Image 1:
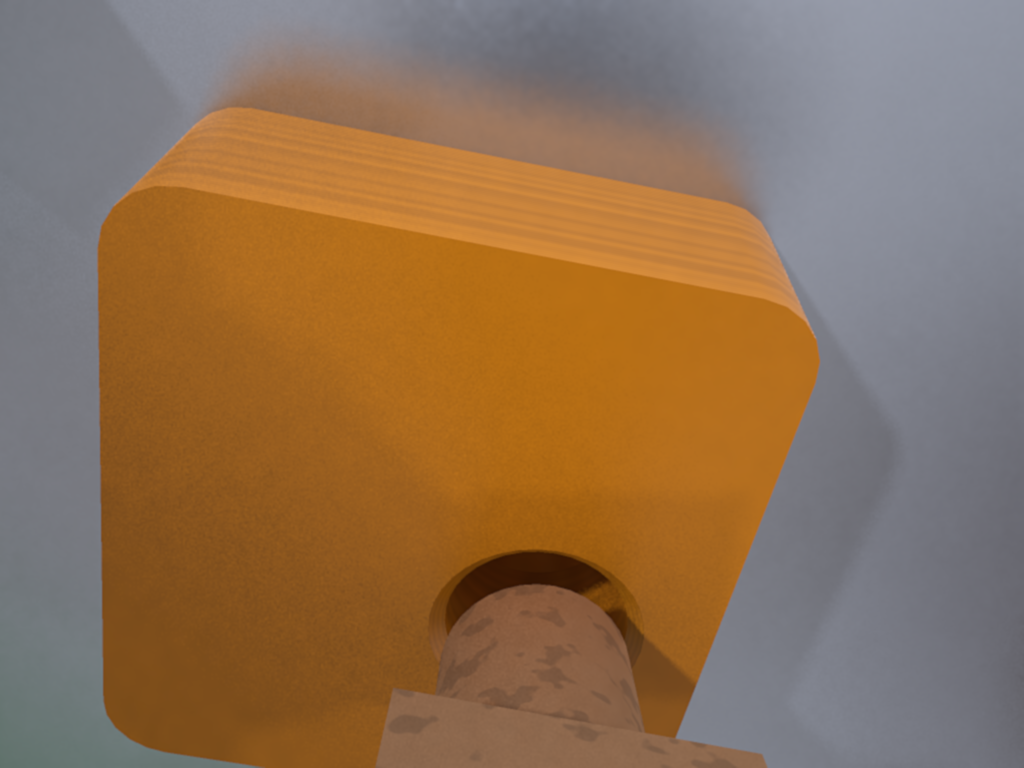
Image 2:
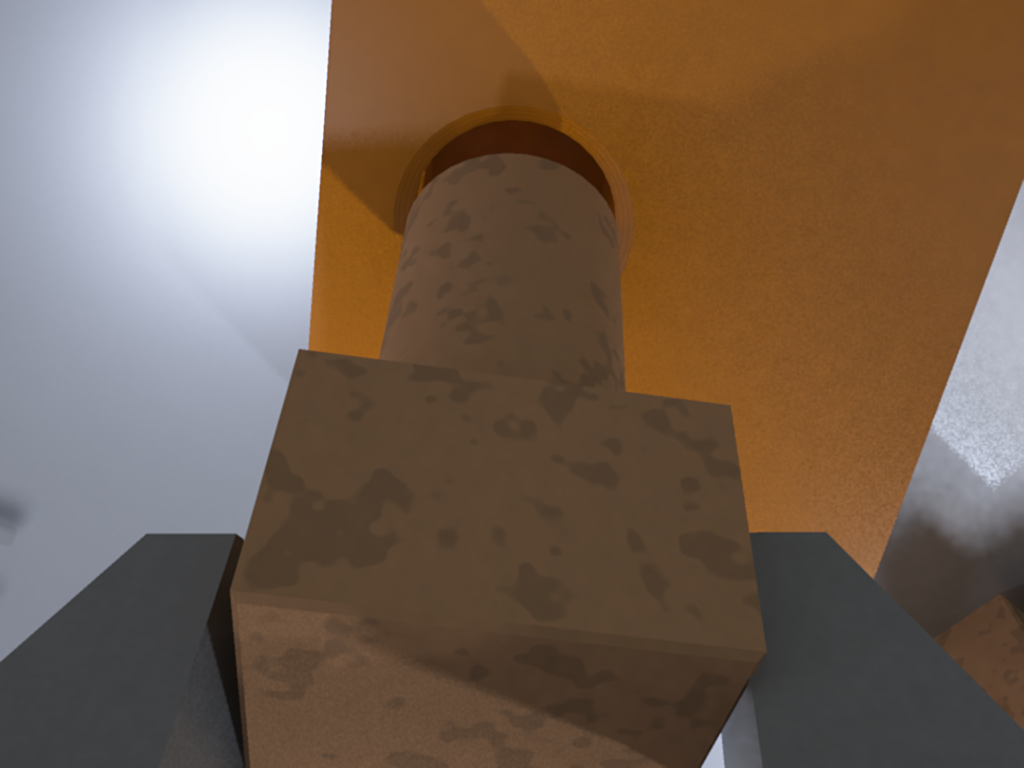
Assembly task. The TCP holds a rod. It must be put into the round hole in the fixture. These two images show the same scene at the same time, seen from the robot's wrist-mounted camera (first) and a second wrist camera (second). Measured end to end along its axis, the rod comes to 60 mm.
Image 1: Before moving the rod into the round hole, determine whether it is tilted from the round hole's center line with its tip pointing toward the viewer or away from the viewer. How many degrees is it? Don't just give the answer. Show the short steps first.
If it were straight, the rod would be seen about 46° from end-on
It's seen about 28° from end-on
Its rear end leans 46 - 28 = 18° toward the viewer, so its tip points away from the viewer
Final answer: 18 degrees away
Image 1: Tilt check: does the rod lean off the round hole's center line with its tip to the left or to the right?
left
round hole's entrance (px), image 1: (535, 633)
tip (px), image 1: (534, 673)
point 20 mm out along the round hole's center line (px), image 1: (532, 757)
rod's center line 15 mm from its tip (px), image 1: (536, 739)
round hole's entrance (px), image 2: (513, 228)
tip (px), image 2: (511, 247)
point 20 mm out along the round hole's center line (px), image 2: (507, 290)
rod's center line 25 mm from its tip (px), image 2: (499, 405)
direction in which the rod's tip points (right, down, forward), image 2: [0.04, -0.70, 0.72]
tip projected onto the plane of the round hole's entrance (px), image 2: (513, 227)
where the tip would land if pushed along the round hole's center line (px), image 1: (535, 634)
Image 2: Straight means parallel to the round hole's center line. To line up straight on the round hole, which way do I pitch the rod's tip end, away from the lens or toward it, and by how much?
Away from the lens, 17°
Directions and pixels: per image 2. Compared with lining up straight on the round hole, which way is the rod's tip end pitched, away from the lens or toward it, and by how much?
Toward the lens, 17°
